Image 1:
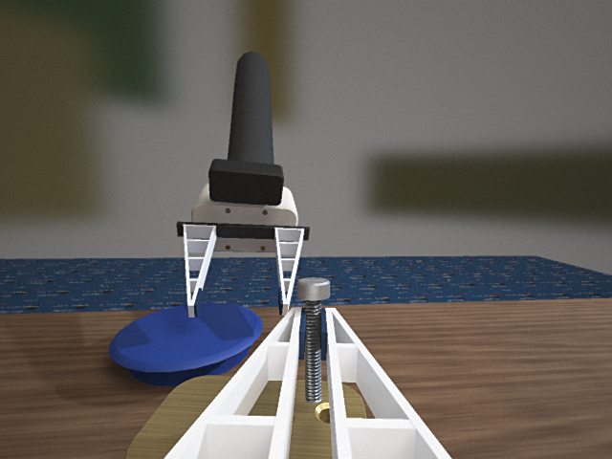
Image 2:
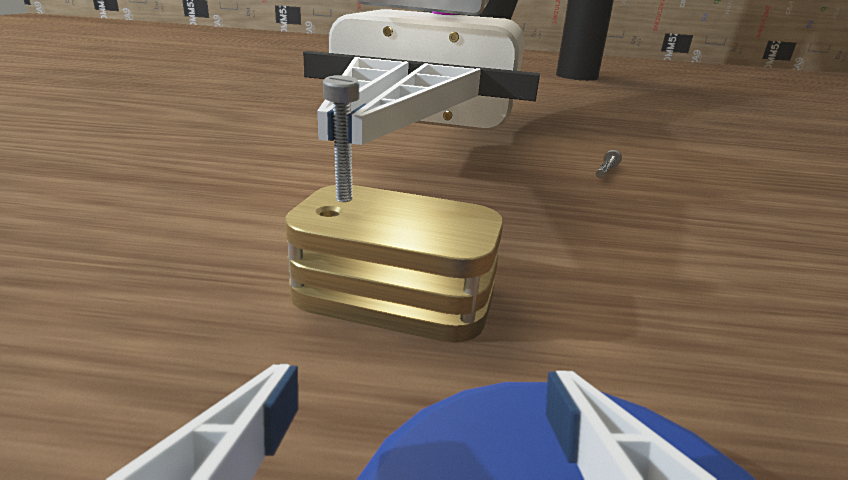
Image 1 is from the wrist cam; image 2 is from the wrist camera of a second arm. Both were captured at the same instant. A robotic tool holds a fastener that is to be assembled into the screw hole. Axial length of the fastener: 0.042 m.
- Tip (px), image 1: [313, 399]
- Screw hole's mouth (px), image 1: [328, 412]
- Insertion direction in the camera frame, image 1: [-0.02, 0.99, 0.15]
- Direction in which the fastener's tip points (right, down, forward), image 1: [0.00, 1.00, 0.05]
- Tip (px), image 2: [344, 198]
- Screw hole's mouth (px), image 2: [329, 211]
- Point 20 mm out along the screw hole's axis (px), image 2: [328, 158]
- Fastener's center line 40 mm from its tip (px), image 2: [341, 86]
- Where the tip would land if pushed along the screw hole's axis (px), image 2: [344, 212]
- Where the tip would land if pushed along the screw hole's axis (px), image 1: [313, 413]

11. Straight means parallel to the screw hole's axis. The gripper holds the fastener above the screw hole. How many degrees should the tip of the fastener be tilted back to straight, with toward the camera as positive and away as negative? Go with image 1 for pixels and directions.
-5.5°

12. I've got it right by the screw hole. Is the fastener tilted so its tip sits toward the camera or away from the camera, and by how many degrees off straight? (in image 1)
Tip toward the camera, 5.5°

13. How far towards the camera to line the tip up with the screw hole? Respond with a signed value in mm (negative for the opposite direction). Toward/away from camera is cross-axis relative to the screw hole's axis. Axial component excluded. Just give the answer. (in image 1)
-1

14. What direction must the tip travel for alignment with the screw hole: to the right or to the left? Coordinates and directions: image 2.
Left

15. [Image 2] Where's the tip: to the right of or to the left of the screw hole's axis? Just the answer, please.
Right
